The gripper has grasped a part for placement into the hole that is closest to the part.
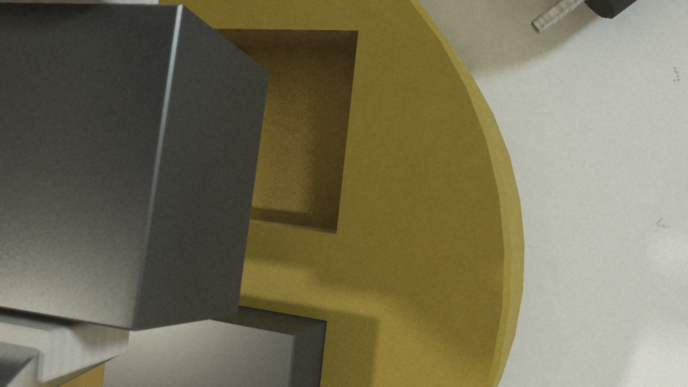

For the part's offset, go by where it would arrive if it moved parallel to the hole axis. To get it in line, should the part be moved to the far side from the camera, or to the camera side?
To the camera side, 4.7 mm.
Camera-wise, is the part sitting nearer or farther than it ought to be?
farther
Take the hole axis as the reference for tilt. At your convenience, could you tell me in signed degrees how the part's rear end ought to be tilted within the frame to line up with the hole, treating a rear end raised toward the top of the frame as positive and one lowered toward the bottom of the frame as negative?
-5°
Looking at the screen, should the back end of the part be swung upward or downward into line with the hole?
downward
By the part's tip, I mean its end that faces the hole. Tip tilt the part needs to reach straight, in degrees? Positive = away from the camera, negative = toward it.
-3°
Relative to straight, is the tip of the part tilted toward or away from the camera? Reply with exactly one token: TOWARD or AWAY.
AWAY
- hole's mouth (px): (256, 125)
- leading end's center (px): (147, 181)
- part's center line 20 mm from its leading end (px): (85, 166)
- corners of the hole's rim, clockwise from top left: (183, 28), (358, 30), (336, 233), (163, 211)
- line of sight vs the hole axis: 28°
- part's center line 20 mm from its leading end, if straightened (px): (78, 174)
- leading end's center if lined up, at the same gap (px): (182, 102)
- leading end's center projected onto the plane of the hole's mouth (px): (227, 189)
